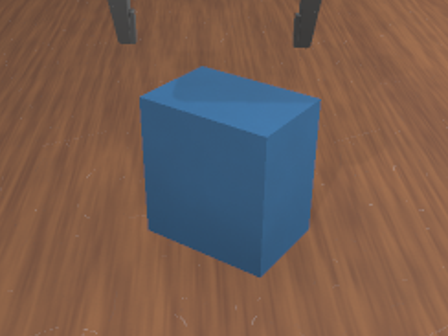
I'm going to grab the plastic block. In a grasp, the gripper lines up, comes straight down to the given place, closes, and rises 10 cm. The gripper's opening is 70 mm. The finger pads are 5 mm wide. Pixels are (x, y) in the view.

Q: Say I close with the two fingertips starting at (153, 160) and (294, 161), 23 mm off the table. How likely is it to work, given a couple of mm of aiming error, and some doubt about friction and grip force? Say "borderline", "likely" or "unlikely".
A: unlikely
